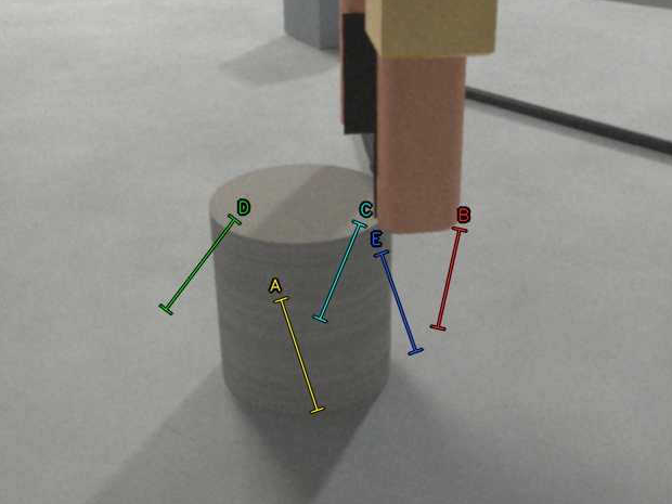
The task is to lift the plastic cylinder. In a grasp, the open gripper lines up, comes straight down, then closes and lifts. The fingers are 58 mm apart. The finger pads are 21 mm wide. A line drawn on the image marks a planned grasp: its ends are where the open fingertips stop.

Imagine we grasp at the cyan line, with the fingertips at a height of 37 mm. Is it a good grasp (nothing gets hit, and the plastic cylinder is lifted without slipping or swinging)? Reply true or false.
true
